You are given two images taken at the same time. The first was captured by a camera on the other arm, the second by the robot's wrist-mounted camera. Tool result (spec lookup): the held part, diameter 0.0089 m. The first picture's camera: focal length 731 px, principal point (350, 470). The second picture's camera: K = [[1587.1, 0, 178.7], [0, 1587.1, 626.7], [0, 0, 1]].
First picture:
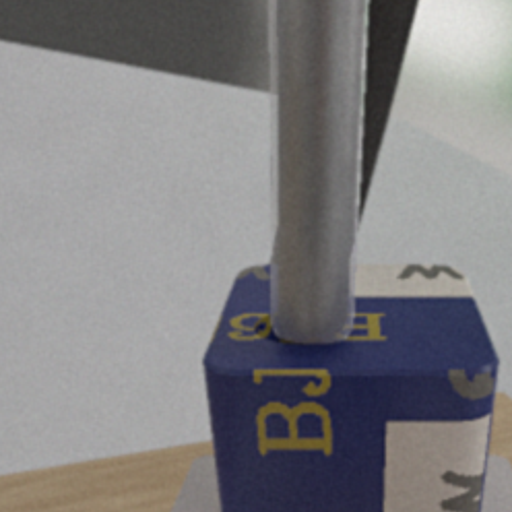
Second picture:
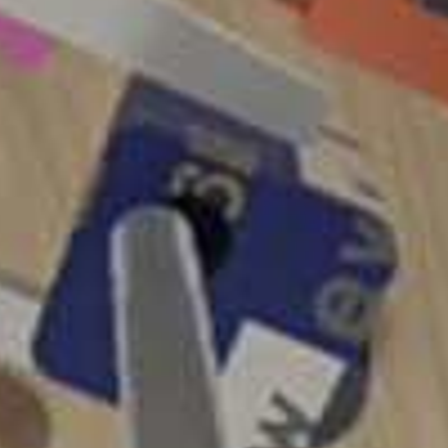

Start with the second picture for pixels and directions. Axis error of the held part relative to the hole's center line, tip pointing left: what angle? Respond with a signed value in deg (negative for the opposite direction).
5
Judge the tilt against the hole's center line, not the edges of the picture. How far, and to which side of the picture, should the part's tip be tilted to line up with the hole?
5° to the right
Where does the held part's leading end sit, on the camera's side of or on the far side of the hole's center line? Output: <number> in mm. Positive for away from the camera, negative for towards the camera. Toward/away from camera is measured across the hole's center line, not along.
0.6
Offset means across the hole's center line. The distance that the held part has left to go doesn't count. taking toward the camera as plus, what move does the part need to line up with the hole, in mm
+0.6 mm
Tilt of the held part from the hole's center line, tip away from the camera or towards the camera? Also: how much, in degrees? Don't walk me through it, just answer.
4° towards
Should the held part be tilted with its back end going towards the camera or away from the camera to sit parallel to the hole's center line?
towards
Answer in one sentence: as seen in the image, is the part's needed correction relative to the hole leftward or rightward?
Its needed correction is rightward.
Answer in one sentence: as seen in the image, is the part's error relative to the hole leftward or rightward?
Its error is leftward.
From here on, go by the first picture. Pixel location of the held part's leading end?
(312, 332)
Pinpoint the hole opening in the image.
(298, 325)
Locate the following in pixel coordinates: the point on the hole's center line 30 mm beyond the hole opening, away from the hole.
(286, 15)
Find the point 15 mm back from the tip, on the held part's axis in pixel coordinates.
(315, 186)
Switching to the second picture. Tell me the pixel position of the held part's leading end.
(151, 242)
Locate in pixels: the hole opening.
(187, 239)
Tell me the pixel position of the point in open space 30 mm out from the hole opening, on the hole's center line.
(180, 325)
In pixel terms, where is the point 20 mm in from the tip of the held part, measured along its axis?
(160, 313)
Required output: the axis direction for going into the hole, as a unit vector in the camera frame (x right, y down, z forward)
[0.03, -0.48, 0.88]
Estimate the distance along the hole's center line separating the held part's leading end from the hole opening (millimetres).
0.6
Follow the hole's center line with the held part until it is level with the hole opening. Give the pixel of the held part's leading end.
(151, 240)
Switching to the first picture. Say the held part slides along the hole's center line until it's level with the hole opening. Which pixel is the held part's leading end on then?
(312, 338)
